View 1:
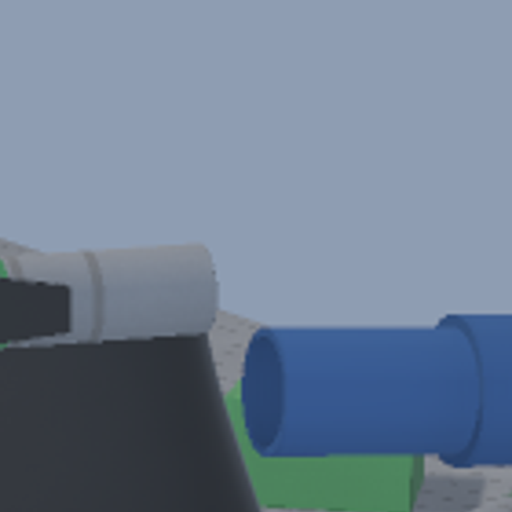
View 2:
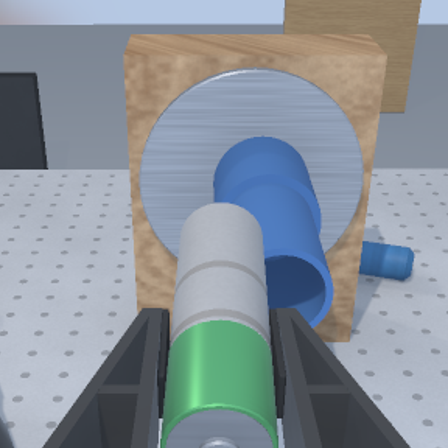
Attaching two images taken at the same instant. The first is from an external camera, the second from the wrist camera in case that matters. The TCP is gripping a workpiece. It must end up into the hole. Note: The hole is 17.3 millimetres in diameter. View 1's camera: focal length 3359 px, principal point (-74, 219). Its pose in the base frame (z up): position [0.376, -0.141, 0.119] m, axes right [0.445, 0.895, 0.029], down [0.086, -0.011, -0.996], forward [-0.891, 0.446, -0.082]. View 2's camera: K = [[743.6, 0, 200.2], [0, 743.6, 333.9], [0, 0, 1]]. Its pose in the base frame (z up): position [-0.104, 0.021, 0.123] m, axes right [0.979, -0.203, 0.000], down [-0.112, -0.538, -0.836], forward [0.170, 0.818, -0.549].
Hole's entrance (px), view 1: (264, 391)
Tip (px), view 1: (204, 287)
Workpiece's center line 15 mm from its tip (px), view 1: (113, 294)
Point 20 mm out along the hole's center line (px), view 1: (141, 392)
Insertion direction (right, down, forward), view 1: [0.97, 0.01, 0.26]
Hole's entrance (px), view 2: (280, 295)
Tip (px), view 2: (221, 238)
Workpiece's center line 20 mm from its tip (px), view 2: (220, 305)
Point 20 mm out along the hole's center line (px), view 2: (291, 355)
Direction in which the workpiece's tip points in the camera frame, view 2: [0.03, -0.61, 0.79]
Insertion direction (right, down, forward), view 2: [0.00, -0.55, 0.84]
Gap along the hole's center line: 6.2 mm
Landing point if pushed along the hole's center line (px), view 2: (220, 223)
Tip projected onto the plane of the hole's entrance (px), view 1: (241, 288)

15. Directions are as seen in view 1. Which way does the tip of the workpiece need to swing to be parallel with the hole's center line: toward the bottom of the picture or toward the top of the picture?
Down

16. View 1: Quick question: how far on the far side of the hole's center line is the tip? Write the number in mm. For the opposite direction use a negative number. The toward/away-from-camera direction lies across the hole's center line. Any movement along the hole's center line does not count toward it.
9.8

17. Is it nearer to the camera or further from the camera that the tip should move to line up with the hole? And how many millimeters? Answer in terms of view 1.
Nearer, 9.8 mm

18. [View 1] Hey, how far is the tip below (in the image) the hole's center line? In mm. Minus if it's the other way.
-16.3

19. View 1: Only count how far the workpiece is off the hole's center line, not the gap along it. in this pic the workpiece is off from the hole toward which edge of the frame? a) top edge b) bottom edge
a

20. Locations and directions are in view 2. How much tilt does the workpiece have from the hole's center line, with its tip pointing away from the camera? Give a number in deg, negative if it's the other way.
-4
